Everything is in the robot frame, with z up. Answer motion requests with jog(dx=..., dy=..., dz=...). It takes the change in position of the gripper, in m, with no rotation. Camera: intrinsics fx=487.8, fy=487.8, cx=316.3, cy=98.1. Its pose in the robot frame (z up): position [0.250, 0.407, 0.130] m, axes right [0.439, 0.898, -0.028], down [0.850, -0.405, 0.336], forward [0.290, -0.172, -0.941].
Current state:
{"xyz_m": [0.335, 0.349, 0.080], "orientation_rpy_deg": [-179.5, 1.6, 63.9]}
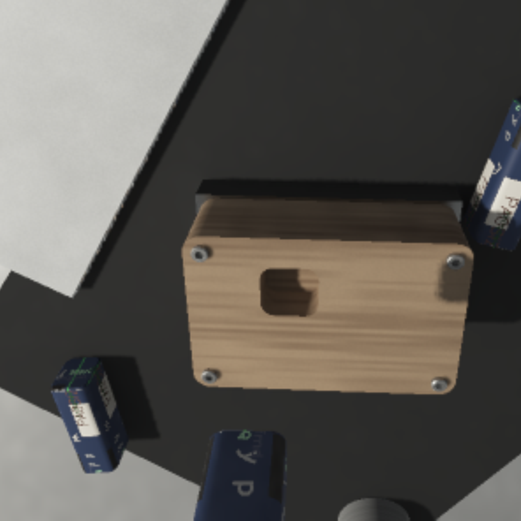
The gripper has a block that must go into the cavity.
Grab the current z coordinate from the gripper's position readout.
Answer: 0.080 m

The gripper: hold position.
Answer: jog(dx=0.000, dy=0.000, dz=0.000)

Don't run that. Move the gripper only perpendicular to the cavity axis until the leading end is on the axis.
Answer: jog(dx=0.005, dy=0.002, dz=0.000)
